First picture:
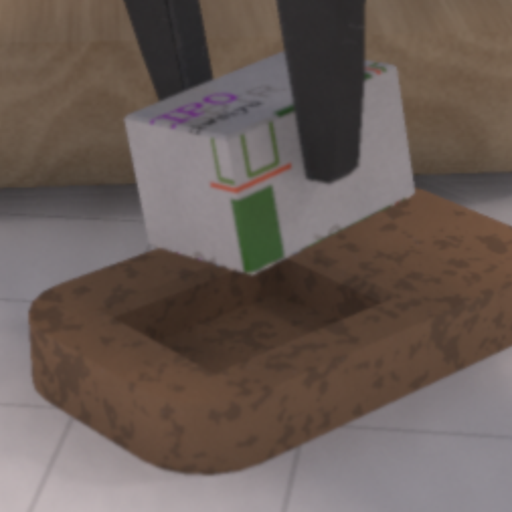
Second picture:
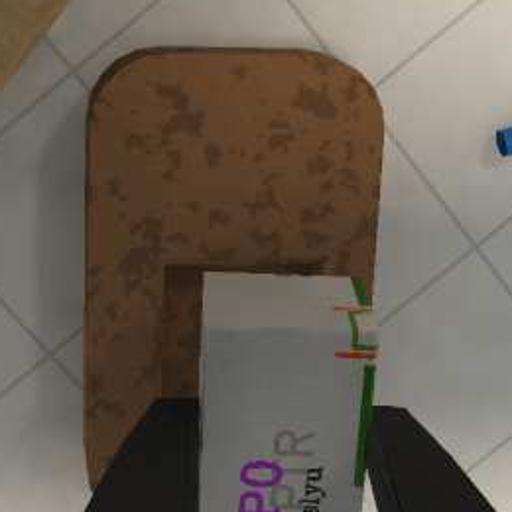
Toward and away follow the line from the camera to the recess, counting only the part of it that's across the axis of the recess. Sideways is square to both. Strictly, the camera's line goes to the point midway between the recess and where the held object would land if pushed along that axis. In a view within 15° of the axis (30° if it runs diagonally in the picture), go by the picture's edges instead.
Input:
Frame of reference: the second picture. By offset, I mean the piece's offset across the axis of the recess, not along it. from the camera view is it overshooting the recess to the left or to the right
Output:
to the right
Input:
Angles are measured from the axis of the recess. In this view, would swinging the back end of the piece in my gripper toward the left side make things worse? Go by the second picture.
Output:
Yes
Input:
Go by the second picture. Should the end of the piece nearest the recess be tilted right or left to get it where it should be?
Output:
left
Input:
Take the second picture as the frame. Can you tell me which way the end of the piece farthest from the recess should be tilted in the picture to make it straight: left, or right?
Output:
Right
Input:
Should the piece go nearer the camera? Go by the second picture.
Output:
No
